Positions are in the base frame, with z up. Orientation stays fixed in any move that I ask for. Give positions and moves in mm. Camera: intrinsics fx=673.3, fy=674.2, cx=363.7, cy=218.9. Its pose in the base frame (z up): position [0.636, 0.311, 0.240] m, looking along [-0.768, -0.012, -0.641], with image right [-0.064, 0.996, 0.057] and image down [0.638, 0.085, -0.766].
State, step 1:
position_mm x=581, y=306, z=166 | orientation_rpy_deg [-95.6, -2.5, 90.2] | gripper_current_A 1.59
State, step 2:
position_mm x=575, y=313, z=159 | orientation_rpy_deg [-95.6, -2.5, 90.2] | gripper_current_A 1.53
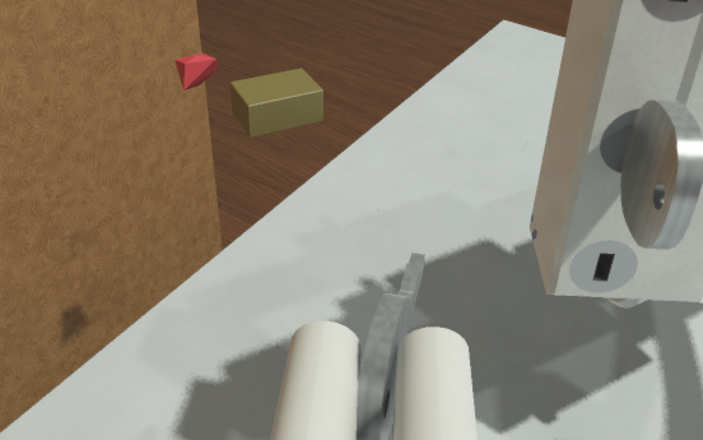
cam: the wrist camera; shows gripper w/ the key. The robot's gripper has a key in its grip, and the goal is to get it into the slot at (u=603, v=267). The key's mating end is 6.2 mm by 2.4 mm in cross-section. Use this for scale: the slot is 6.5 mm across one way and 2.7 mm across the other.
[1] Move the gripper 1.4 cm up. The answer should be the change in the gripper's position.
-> x=0, y=0, z=14

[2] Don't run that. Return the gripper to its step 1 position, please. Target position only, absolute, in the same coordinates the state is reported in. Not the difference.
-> x=581, y=306, z=166
